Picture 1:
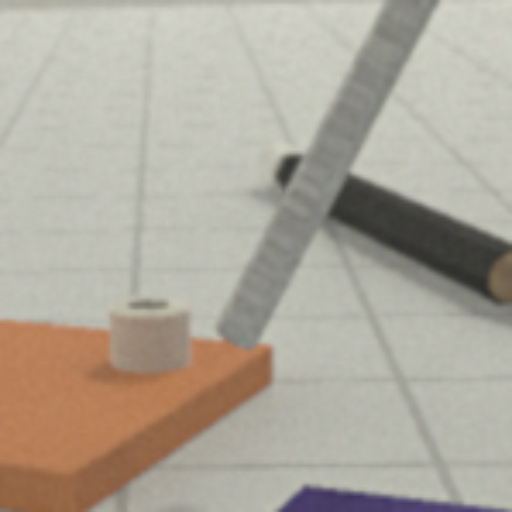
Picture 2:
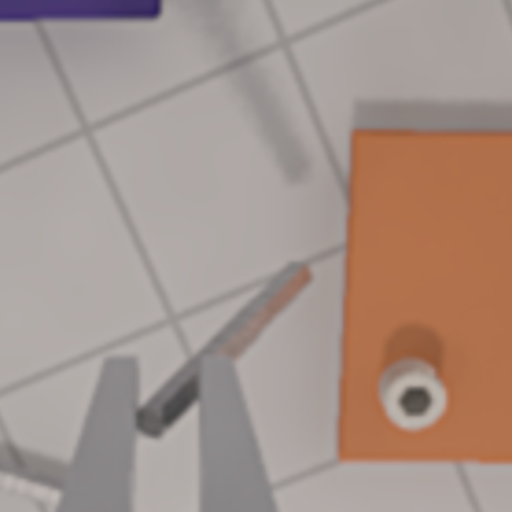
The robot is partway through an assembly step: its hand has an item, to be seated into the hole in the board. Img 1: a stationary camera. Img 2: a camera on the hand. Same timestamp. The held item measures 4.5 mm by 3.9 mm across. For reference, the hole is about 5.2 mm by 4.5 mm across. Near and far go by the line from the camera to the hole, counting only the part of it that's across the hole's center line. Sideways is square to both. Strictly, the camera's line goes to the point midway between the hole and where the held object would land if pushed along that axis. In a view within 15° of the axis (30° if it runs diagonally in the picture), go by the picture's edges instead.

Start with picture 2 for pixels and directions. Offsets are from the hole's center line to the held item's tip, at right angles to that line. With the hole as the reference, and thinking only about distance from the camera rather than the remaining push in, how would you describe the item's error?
Closer to the camera than the target
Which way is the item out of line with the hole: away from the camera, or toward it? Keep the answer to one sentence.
It is out of line toward the camera.
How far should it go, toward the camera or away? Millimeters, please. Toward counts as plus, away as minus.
-25 mm
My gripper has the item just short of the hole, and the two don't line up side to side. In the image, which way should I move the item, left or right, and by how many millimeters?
Right, 8 mm
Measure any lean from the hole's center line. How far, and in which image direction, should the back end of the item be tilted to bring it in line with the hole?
27.0° to the right
